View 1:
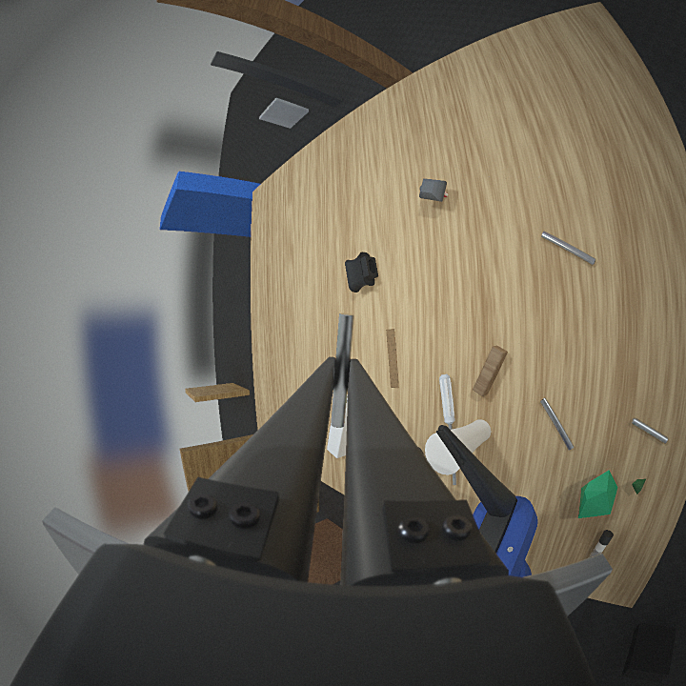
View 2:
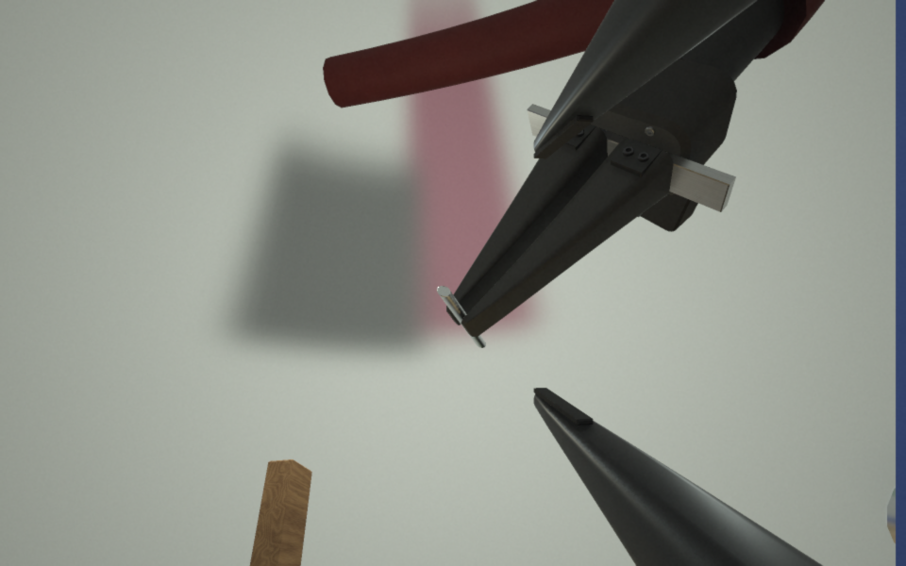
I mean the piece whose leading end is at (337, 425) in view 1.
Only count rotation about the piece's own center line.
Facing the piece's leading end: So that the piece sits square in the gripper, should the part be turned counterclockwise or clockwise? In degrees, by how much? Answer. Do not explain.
clockwise, 3°
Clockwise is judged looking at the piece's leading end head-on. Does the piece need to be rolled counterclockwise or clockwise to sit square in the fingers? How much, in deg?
clockwise, 3°
